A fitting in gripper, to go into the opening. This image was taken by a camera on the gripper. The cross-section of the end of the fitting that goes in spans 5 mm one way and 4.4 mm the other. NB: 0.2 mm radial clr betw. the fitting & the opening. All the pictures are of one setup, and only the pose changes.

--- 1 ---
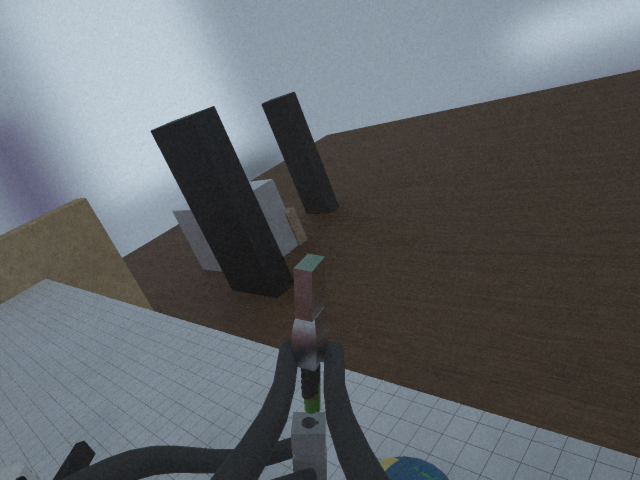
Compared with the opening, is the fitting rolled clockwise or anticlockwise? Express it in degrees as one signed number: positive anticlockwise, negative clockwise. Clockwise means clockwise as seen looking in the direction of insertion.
-19
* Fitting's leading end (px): x=311, y=408

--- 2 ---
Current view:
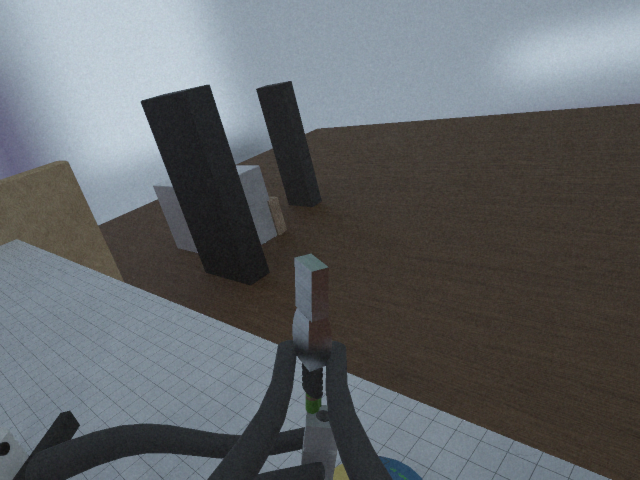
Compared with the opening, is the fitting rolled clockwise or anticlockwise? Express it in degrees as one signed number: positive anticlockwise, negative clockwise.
31
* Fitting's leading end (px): x=312, y=408

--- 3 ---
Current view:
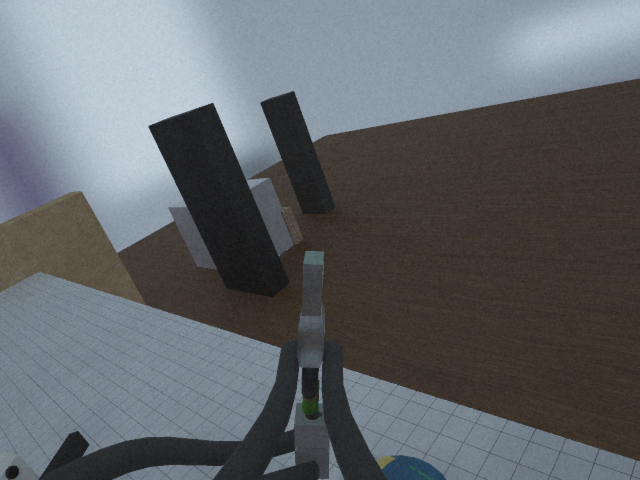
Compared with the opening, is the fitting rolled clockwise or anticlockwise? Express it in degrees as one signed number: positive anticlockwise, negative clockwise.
-1
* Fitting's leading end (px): x=309, y=410

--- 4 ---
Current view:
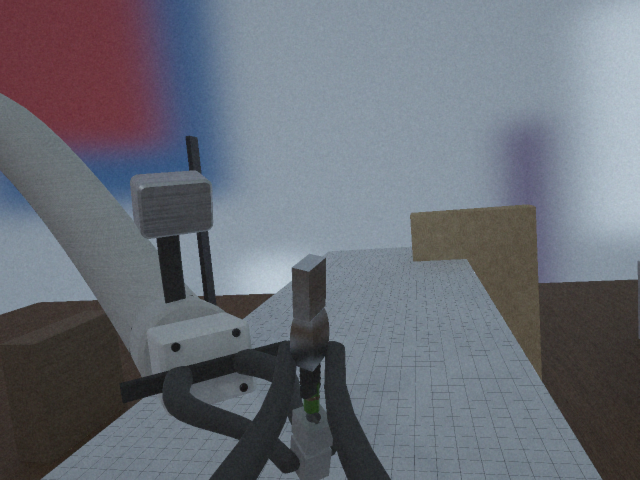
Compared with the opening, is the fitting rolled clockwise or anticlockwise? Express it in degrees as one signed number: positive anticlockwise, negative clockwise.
33
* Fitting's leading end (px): x=310, y=408

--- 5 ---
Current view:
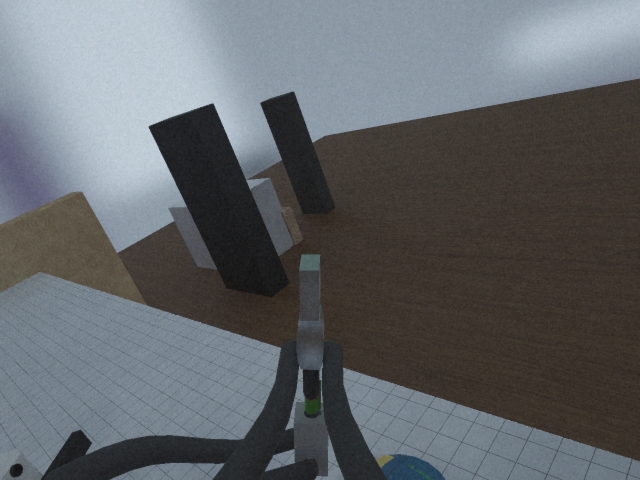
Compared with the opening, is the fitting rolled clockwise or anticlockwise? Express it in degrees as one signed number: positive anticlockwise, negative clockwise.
0
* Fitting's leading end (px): x=311, y=408

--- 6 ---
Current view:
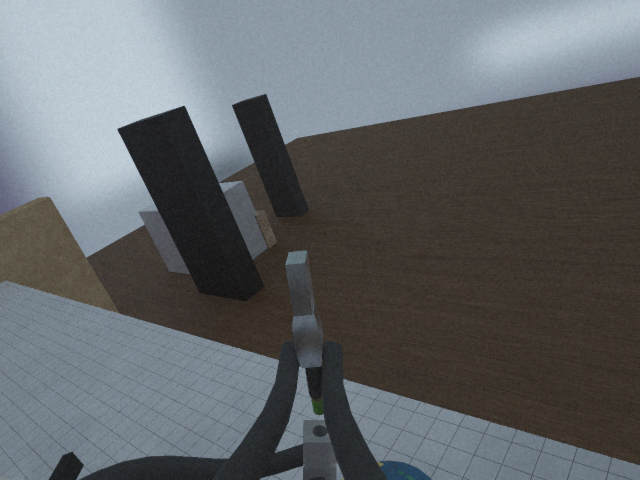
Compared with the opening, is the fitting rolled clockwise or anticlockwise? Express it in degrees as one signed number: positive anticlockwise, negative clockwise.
-3
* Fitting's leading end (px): x=320, y=410

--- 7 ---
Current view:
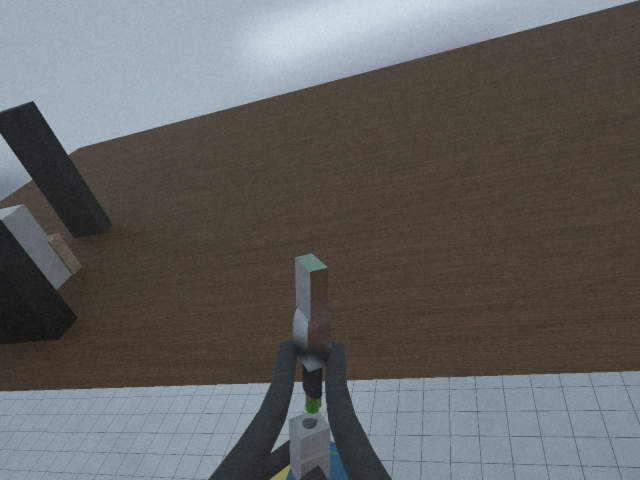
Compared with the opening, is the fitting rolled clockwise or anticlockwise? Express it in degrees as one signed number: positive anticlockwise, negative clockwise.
0
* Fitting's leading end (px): x=312, y=408

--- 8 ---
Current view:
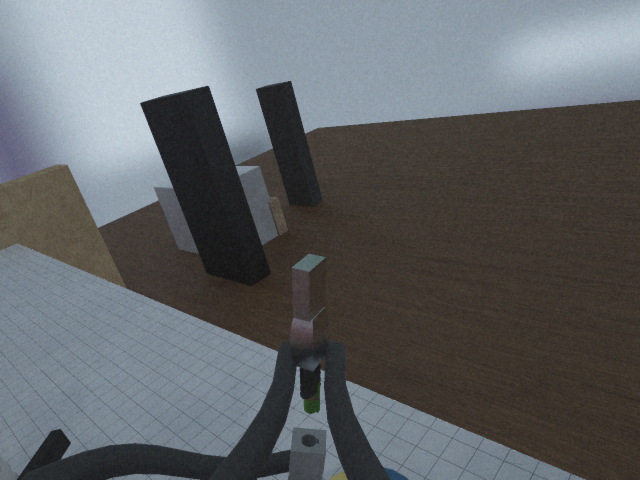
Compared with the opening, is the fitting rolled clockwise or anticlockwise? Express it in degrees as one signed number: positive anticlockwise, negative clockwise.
-25
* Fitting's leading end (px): x=310, y=408
